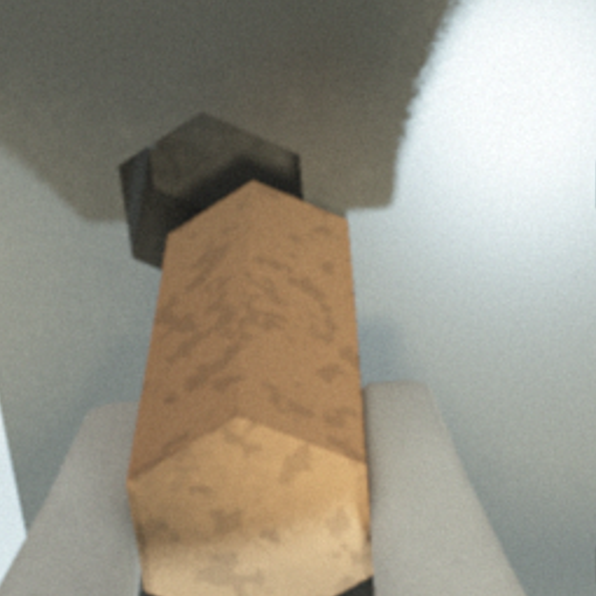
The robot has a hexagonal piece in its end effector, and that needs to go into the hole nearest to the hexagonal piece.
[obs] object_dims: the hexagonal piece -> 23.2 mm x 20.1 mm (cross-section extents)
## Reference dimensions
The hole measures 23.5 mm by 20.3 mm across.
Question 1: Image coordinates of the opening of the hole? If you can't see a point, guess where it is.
(214, 207)

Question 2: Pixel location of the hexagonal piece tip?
(263, 269)

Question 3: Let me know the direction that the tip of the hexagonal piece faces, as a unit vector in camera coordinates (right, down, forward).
[-0.02, -0.43, 0.90]

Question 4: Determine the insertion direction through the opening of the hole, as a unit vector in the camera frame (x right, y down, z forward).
[0.03, -0.42, 0.91]

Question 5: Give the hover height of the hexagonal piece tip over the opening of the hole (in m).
0.0016 m

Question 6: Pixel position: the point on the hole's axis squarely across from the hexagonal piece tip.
(212, 213)

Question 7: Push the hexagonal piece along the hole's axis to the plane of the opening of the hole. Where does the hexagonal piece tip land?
(264, 262)

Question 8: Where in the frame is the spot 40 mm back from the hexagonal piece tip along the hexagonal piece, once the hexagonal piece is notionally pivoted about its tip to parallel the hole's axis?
(233, 486)

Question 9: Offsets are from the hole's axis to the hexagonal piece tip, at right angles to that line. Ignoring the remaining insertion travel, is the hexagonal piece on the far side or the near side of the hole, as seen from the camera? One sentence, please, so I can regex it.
It is on the far side.

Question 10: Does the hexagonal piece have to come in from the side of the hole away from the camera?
Yes

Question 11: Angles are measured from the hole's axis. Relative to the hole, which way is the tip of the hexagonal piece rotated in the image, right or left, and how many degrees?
Left, 3 degrees

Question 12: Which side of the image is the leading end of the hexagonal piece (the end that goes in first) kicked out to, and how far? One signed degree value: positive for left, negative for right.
3°

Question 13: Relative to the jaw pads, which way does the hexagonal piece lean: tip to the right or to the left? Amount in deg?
0°
